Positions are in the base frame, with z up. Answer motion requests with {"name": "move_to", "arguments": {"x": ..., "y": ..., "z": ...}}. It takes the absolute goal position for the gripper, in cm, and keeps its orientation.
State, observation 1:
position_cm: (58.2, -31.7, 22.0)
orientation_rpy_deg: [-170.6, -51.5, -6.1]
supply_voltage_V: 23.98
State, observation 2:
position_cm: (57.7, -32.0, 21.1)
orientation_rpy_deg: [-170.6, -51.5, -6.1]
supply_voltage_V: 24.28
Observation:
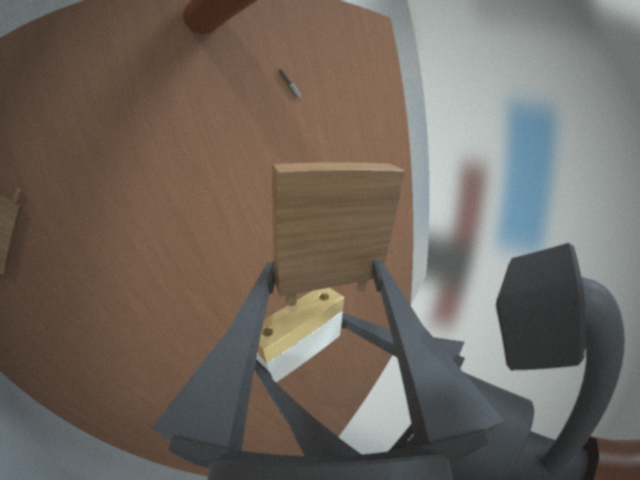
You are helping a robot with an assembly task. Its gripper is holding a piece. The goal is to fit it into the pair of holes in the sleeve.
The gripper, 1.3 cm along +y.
{"name": "move_to", "arguments": {"x": 57.7, "y": -30.7, "z": 21.1}}
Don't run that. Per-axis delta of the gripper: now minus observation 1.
(-0.5, -0.3, -0.9)
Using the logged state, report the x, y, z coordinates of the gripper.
(57.7, -32.0, 21.1)
